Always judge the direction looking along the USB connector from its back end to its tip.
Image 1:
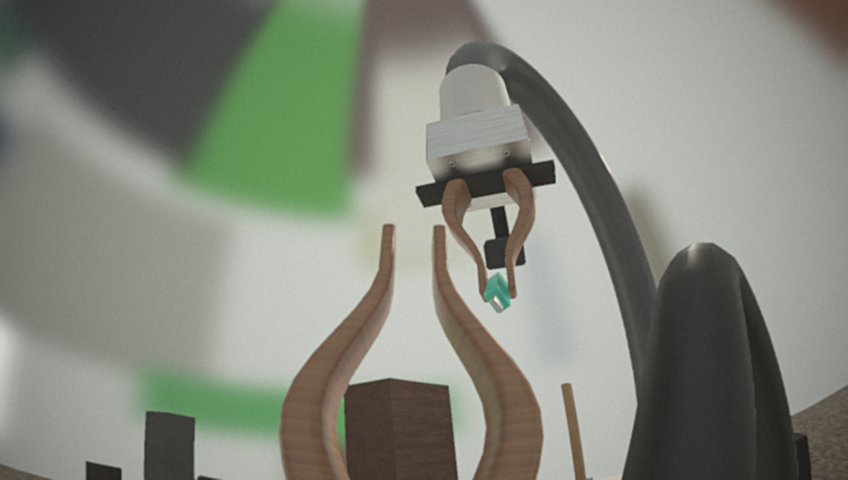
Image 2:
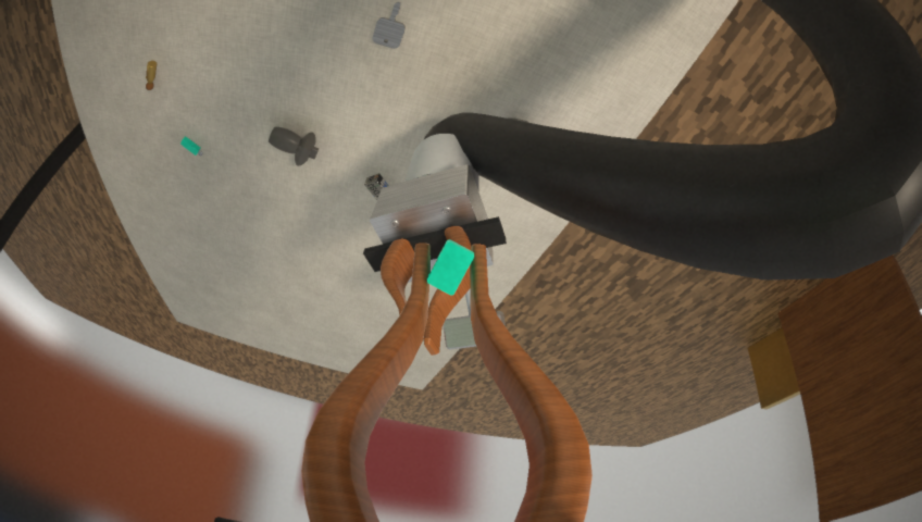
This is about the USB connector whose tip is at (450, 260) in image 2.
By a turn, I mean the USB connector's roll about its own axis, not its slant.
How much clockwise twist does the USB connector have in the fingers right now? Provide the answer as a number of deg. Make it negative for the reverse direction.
26.8

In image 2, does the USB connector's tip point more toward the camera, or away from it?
Away

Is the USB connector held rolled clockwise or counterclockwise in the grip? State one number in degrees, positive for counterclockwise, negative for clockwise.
-26.8
